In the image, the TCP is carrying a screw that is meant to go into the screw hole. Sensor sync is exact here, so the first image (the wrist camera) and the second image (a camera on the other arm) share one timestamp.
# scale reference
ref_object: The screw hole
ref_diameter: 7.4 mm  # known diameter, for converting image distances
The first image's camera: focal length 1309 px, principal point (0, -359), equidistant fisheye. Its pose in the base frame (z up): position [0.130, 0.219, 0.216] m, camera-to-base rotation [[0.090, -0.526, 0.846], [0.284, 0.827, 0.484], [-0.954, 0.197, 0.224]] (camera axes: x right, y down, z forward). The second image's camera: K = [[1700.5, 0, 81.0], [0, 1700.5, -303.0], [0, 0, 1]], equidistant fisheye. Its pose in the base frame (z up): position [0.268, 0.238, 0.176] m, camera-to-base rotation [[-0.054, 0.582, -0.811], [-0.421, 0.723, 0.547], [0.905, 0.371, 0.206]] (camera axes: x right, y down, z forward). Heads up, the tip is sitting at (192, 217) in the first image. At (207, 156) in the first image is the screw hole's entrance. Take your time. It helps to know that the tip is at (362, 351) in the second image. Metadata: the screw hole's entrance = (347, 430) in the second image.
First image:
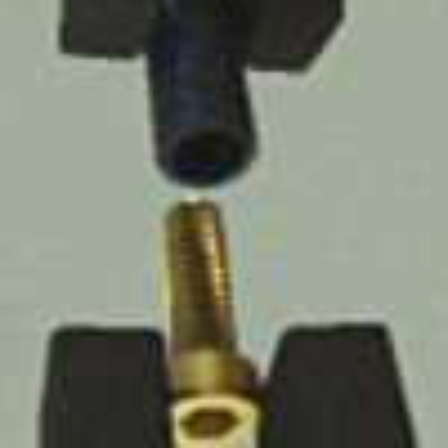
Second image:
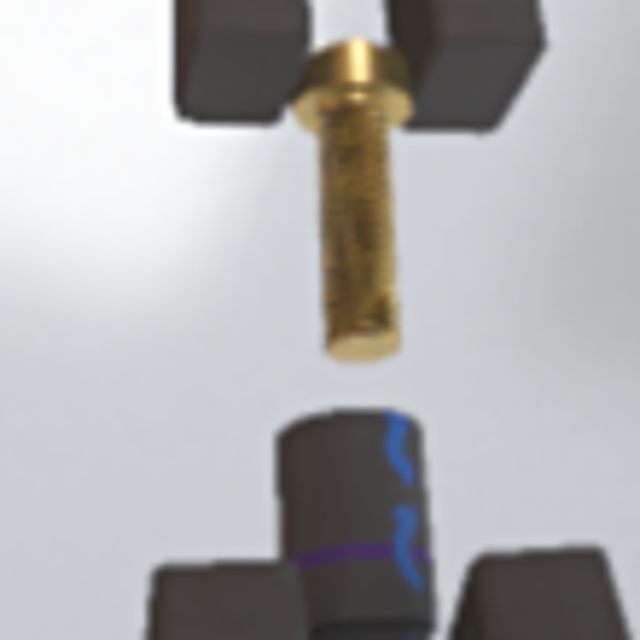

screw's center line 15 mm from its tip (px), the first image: (202, 337)
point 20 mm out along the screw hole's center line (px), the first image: (229, 312)
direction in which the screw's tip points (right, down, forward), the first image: [0.05, -0.36, 0.93]
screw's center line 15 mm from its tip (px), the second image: (354, 170)
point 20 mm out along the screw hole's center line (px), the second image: (329, 182)
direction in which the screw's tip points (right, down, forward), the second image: [-0.04, 0.73, -0.69]
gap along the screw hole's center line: 6.9 mm
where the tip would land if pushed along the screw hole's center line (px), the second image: (369, 438)
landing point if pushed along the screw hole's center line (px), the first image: (186, 167)
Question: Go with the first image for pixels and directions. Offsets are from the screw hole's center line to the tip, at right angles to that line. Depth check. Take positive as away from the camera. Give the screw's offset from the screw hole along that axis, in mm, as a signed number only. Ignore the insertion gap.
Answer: +1.1
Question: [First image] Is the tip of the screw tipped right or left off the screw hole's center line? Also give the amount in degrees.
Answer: right, 1°
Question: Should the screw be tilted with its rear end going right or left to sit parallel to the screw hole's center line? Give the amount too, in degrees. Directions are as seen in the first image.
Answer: right, 1°
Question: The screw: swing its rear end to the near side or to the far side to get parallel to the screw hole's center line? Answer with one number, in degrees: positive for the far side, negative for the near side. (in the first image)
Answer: 2
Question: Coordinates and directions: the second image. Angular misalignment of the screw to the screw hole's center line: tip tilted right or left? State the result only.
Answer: left
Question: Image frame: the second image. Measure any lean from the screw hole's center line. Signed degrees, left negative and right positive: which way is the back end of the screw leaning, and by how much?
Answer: +2°
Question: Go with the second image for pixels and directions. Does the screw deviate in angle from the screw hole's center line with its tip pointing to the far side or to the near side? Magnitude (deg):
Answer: far side, 1°
